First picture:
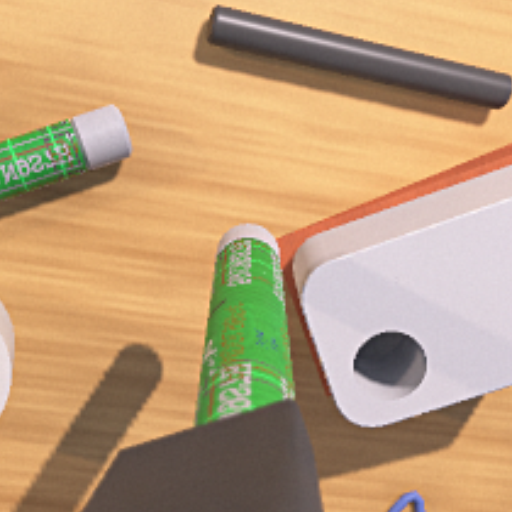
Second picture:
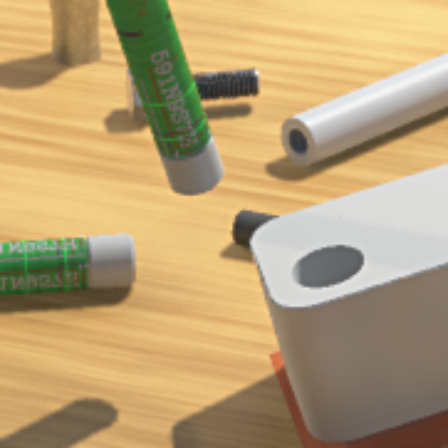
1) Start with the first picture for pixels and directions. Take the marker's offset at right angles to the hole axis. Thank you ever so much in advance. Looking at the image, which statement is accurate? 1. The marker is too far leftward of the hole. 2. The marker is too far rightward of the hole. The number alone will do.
1
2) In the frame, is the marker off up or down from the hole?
up
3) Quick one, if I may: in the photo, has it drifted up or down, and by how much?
Up, 25.2 mm
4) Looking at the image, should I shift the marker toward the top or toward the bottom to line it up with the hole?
Shift it toward the bottom of the image.
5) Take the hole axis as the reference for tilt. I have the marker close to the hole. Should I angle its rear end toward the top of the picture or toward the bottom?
Top
